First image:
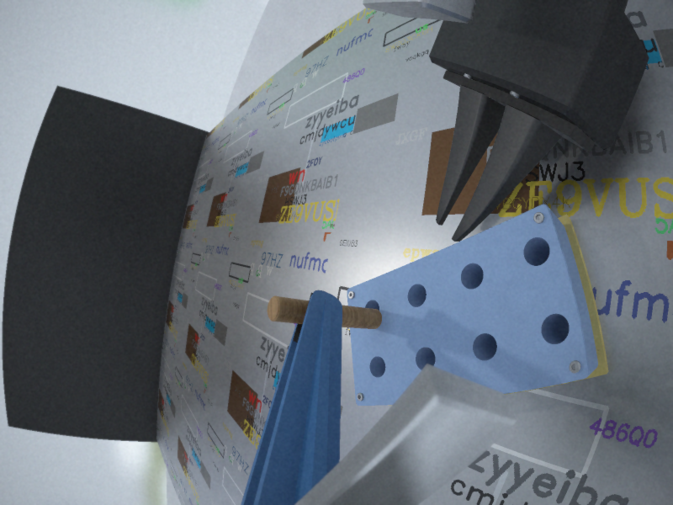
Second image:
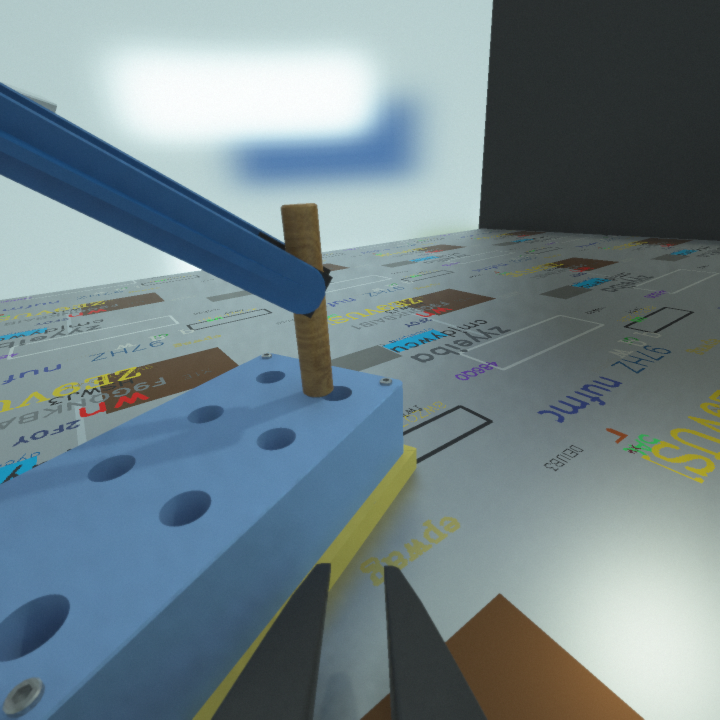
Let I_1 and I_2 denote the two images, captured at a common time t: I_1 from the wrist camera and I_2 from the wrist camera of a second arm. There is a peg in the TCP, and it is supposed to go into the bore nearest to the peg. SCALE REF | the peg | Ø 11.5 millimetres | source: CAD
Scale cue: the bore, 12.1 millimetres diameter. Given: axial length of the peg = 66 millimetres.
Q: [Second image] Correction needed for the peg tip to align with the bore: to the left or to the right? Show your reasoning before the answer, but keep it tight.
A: Leading end at x=318, y=391, bore at x=336, y=393
Gap along the axis ≈ 0.9 mm
Pushed straight in, it lands at x=318, y=393
Its miss has a component of 17.4 px to the left
Scale that way ≈ 2.67 px/mm
Offset = 17.4 / 2.67 = 6.5 mm
Answer: right
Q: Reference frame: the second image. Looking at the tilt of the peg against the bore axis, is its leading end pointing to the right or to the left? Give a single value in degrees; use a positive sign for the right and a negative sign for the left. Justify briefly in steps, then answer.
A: Leading end at x=318, y=391
50 mm back along its center line: x=304, y=255
If it were straight, that would be at x=304, y=255
The difference has a component of 0.0 px to the left
At about 3.08 px/mm, that's 0.0 / 3.08 = 0.0 mm
Its rear end leans asin(0.0 / 50) = 0° that way
Answer: 0
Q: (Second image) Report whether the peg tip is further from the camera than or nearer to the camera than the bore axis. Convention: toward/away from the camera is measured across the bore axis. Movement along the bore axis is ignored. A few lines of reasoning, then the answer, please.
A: The second image: leading end at x=318, y=391, bore at x=336, y=393
The first image: leading end at x=375, y=319, bore at x=371, y=310
Let g be the gap along the axis, d the offset away from the second image's camera, and s the offset to the right in the second image
s ≈ -6.5 mm
In the second image it looks 1.4 mm out along the axis: 0.89 g + 0.47 d + 0.01 s = 1.4
In the first image it looks 4.8 mm across the axis (down is positive): 0.82 d - 0.57 s = 4.8
Solving: g = 0.9 mm, d = 1.3 mm
Answer: further
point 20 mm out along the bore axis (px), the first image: x=345, y=307
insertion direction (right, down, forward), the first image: [0.77, 0.19, 0.61]
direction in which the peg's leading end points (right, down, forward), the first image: [0.77, 0.19, 0.61]
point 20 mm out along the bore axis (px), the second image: x=331, y=343
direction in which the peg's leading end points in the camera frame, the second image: [0.05, 0.92, 0.39]
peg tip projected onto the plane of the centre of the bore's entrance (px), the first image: x=376, y=319
